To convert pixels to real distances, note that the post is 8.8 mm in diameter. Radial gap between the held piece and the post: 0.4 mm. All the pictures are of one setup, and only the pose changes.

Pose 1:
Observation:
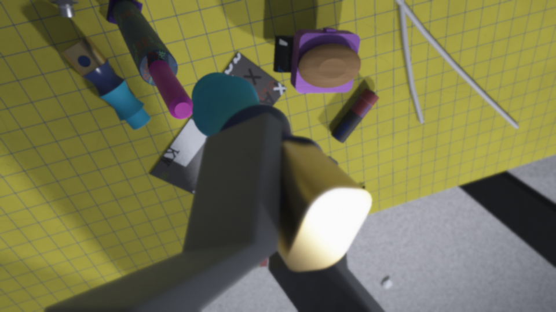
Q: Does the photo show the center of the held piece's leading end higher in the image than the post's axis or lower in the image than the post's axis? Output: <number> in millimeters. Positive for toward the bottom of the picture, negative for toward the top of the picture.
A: -8
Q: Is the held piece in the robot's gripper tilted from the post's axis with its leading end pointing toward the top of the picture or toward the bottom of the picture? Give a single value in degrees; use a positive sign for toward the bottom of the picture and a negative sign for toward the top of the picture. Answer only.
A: 2
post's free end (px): (182, 109)

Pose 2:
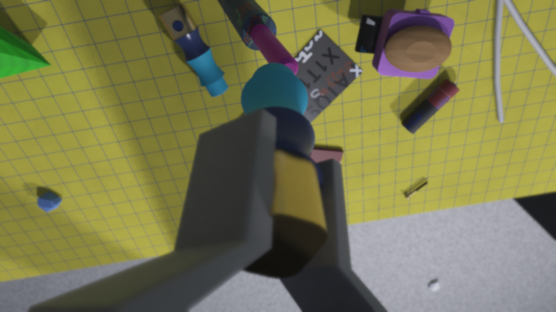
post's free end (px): (288, 70)

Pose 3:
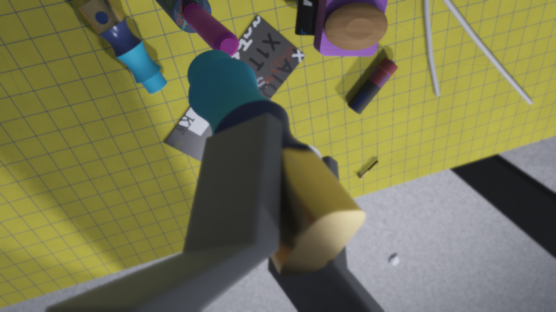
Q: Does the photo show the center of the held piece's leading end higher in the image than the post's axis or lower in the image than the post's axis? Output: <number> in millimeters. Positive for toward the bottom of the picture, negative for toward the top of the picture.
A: 3
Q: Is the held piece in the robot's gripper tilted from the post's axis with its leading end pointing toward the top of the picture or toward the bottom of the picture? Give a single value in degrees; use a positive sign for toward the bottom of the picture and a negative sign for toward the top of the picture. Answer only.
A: -5
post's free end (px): (228, 46)

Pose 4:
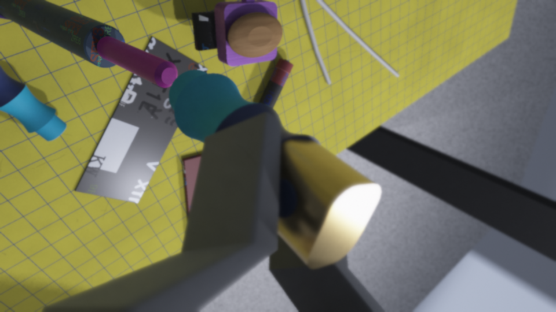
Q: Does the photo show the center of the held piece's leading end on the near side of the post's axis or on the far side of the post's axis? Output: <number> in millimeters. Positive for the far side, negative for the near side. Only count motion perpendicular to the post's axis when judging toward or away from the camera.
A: 0
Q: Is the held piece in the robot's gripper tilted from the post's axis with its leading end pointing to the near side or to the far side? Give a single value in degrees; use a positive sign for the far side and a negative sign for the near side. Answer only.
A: 11
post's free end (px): (169, 76)

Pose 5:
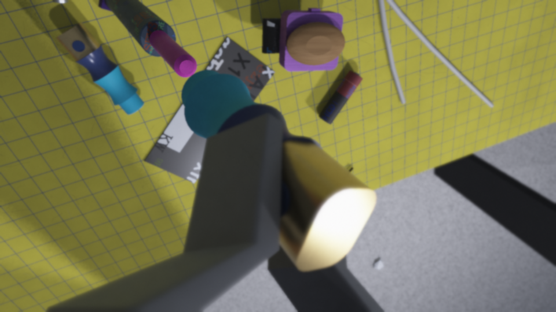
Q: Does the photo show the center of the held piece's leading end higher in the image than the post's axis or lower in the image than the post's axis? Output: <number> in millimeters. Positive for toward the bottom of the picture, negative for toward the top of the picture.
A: -1
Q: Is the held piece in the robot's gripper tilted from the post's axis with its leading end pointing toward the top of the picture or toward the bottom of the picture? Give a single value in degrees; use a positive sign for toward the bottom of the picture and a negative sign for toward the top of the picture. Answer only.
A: 0
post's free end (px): (187, 67)
